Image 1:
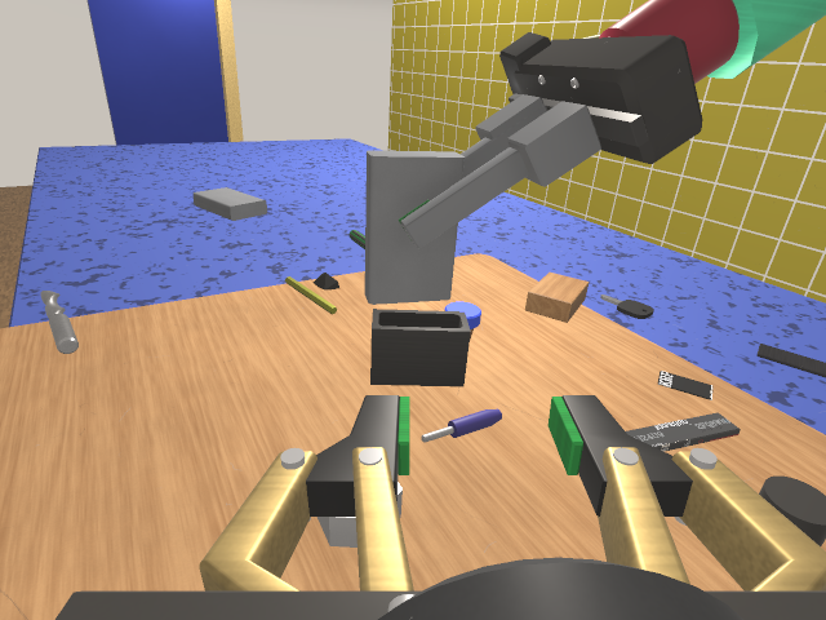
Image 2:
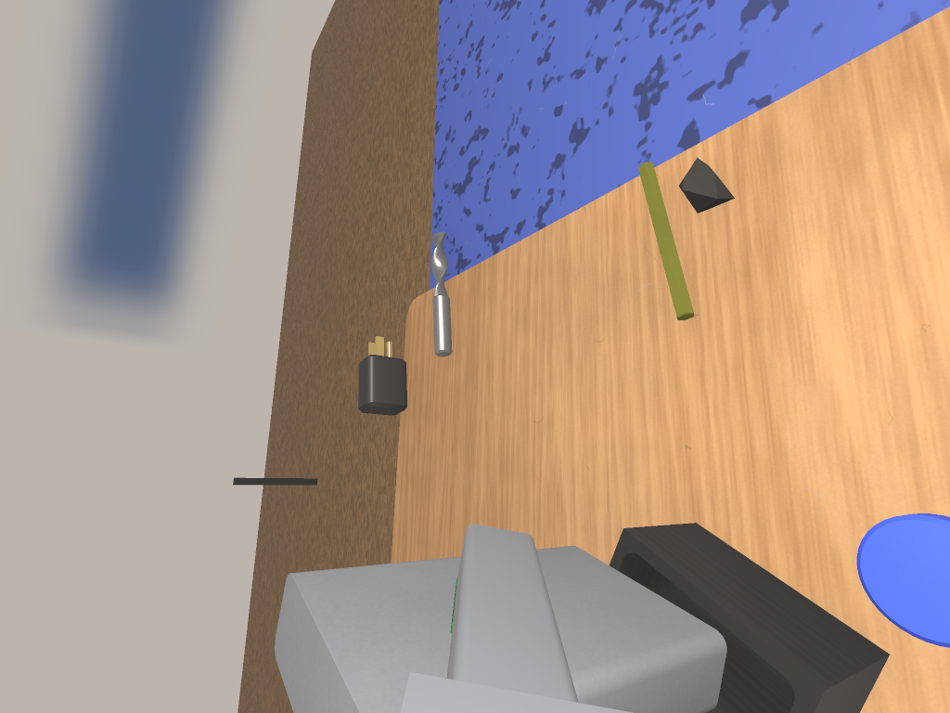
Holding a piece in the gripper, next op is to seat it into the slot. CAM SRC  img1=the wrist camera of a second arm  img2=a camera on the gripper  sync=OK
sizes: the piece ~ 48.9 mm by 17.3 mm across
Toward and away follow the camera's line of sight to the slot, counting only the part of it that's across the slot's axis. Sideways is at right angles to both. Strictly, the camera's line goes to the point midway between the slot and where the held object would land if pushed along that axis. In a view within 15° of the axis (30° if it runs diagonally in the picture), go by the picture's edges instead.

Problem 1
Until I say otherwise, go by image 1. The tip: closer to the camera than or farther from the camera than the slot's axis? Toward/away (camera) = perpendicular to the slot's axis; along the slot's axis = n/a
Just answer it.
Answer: Farther
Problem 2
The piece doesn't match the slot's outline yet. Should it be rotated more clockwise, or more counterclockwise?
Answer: It should be rotated more clockwise.
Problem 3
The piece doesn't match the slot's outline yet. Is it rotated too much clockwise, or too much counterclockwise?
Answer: It's rotated too much counterclockwise.
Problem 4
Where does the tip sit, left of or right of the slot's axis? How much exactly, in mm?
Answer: 8.3 mm left
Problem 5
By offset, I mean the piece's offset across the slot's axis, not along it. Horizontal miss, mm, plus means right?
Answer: -8.3 mm
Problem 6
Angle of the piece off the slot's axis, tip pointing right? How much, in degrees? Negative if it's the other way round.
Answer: 0
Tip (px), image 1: [407, 295]
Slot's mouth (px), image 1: [420, 319]
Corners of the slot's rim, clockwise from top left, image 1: [378, 311], [459, 314], [463, 328], [378, 325]
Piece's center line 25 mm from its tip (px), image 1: [410, 255]
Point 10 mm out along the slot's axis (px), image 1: [421, 304]
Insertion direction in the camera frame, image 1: [-0.06, 0.89, 0.45]
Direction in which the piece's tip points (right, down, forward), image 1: [-0.06, 0.89, 0.45]
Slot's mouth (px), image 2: [687, 636]
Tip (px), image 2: [630, 615]
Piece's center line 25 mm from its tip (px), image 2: [558, 631]
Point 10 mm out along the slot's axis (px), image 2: [664, 643]
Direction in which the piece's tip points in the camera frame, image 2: [0.81, 0.15, 0.56]
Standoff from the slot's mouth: 14.5 mm
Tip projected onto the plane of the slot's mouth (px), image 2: [664, 607]
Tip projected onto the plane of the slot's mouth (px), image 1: [406, 318]
